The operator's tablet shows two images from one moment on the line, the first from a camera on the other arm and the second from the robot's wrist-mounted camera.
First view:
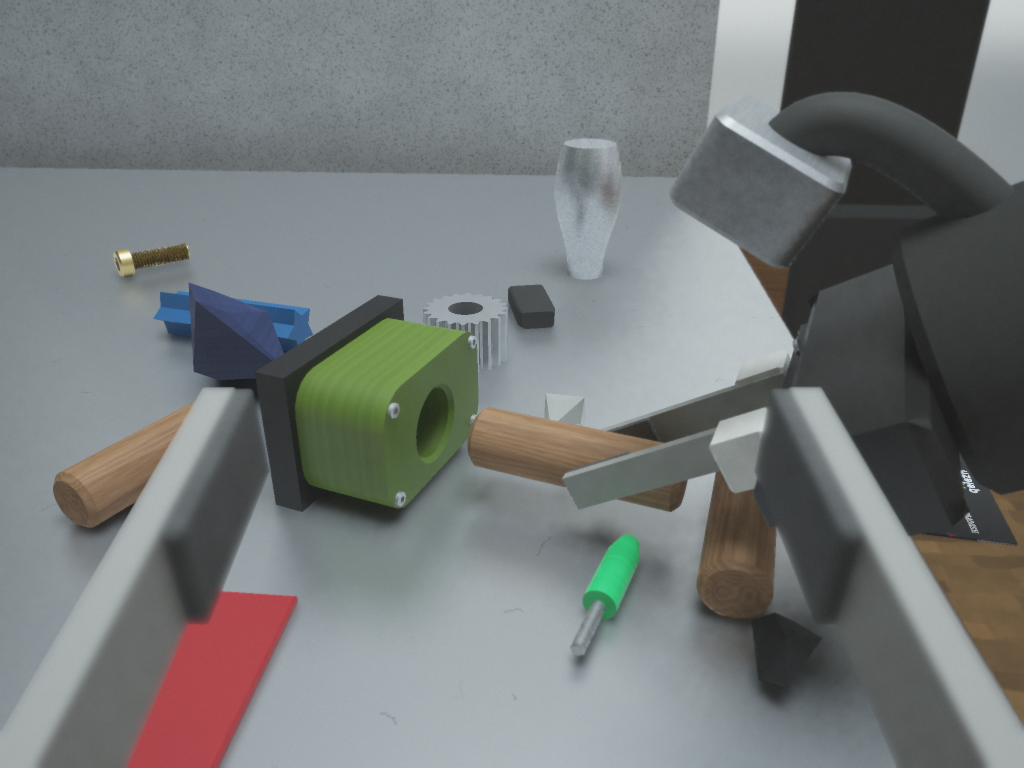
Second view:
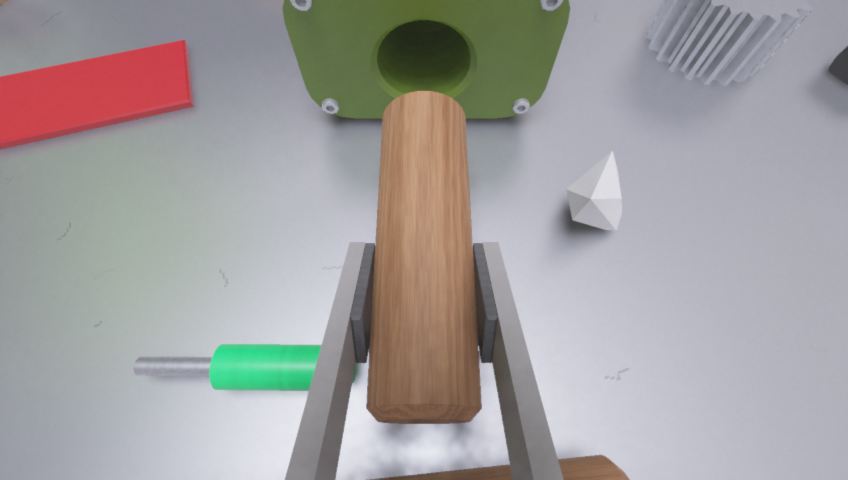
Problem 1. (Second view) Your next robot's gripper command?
It's lined up and straight, so slide it straight in.
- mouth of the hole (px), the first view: (436, 423)
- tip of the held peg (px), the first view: (477, 435)
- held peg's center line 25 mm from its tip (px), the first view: (549, 451)
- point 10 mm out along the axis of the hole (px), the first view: (463, 429)
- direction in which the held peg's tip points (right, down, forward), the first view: [-0.92, -0.18, 0.35]
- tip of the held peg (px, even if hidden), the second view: (423, 115)
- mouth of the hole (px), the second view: (423, 66)
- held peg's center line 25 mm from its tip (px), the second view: (423, 205)
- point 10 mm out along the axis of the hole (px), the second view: (423, 95)
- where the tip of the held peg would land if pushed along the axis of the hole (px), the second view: (423, 70)
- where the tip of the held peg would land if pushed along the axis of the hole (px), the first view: (436, 426)
